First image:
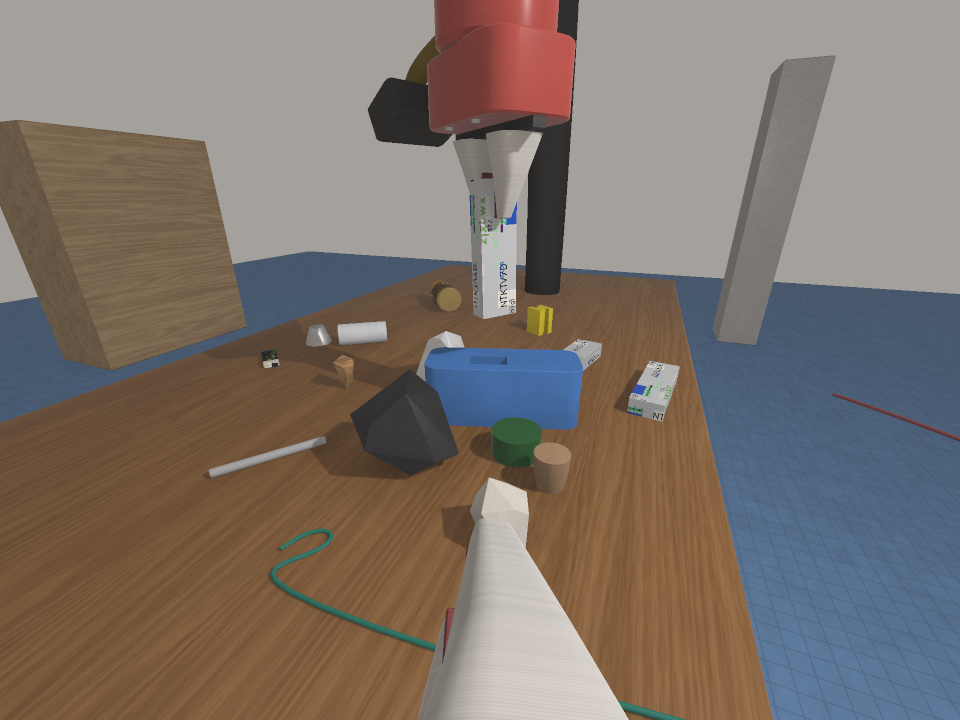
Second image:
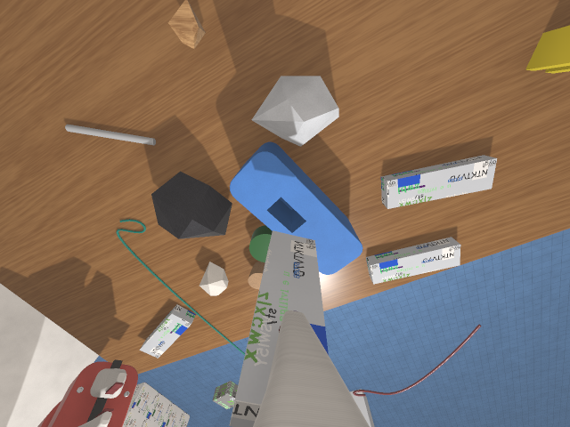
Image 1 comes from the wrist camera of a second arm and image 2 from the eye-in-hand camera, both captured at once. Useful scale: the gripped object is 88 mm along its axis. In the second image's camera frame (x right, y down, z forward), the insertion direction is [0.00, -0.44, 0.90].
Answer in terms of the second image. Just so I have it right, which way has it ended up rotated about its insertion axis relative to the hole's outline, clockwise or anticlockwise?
Anticlockwise
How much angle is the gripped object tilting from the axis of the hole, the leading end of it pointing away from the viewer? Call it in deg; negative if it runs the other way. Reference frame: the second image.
-0.2
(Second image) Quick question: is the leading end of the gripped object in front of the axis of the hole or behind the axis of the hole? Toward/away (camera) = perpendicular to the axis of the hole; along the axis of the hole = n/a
behind
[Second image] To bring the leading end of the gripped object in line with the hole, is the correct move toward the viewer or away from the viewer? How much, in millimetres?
toward, 3 mm
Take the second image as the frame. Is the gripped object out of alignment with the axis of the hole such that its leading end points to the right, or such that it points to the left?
right
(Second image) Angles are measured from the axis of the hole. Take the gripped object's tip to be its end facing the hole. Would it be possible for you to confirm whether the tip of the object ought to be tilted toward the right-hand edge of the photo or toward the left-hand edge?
It ought to be tilted toward the left-hand edge.
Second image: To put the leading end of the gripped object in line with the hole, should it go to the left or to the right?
left
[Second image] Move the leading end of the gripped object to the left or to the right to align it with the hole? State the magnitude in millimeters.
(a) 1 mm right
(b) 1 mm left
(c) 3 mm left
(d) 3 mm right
c
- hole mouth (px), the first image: (488, 360)
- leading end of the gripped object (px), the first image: (494, 313)
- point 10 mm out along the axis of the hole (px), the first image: (488, 347)
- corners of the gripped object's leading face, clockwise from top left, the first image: (473, 314), (505, 308), (515, 312), (483, 319)
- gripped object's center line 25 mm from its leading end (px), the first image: (494, 278)
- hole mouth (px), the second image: (286, 215)
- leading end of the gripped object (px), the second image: (291, 244)
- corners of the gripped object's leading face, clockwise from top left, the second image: (272, 230), (315, 240), (308, 258), (268, 249)
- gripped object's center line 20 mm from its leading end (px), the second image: (289, 265)
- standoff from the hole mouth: 36 mm
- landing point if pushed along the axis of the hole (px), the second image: (290, 219)
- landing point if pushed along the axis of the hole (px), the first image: (493, 360)
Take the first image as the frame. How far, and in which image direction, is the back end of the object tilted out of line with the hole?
1.6° to the left
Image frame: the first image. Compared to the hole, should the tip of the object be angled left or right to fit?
Left.
